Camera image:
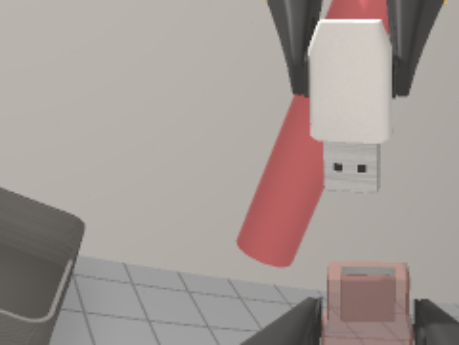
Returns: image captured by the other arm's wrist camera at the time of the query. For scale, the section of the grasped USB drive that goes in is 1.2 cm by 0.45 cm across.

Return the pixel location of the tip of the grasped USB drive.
(352, 188)
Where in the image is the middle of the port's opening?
(368, 271)
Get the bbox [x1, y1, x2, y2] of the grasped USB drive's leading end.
[324, 183, 381, 194]
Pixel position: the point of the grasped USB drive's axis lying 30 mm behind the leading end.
(350, 56)
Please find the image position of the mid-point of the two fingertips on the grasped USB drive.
(350, 80)
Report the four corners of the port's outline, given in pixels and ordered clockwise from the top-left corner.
(341, 266), (395, 266), (396, 275), (340, 275)
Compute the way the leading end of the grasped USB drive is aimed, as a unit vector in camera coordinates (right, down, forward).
[0.00, 0.96, 0.29]
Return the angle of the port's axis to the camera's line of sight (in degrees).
67.1°
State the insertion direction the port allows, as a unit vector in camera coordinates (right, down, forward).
[-0.02, 0.98, 0.19]
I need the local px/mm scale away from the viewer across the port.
1.7
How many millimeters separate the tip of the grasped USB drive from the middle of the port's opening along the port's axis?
19 mm
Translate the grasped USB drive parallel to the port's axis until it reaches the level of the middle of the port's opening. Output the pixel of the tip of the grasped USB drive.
(352, 266)
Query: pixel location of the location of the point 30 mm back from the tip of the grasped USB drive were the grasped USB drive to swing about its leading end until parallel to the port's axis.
(354, 54)
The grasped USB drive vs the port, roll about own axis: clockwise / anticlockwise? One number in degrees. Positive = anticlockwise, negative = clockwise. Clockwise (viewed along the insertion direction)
-13.0
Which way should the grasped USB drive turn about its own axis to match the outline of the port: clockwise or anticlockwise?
anticlockwise
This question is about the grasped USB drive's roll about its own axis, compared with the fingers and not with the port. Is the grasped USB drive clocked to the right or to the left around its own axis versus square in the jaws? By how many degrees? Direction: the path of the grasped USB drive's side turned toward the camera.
left, 12.9°
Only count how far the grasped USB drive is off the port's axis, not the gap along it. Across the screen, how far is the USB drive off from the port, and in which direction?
4 mm to the left
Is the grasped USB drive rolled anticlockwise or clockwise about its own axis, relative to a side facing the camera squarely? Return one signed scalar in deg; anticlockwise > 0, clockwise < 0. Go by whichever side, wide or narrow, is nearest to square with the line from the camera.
-14.0
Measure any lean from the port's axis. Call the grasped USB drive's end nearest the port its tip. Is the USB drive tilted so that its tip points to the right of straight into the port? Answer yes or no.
yes
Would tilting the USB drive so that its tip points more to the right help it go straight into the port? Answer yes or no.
no
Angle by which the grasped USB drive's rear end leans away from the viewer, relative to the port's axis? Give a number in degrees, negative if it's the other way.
-5.7
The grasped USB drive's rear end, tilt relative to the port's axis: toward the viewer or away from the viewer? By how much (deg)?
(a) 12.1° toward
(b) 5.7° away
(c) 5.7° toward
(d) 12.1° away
c
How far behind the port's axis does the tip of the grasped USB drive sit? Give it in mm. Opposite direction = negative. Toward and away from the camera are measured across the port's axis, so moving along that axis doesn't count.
2
